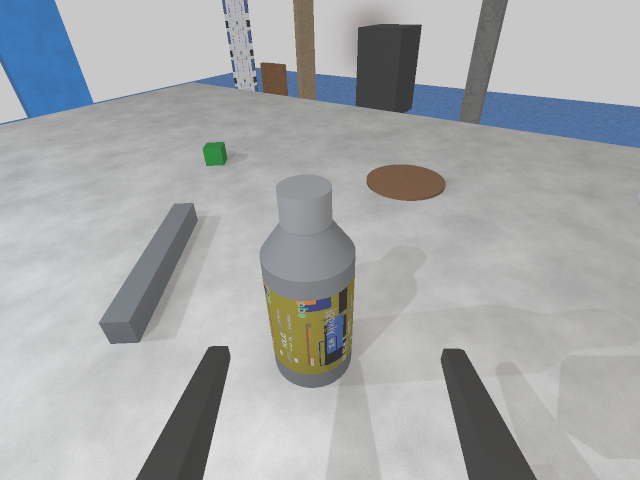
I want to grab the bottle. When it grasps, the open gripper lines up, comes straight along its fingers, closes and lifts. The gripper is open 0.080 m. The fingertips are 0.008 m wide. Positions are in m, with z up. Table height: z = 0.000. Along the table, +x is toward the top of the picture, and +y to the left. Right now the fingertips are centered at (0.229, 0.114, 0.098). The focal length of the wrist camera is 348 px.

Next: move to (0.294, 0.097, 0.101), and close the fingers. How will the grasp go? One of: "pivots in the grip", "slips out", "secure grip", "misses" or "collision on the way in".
collision on the way in

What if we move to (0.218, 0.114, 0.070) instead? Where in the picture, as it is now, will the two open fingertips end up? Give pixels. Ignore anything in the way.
(235, 419) and (437, 423)

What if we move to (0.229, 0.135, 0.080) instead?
(185, 380) and (380, 383)

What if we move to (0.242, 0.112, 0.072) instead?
(250, 363) and (427, 365)

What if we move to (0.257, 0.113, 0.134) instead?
(232, 232) and (440, 231)
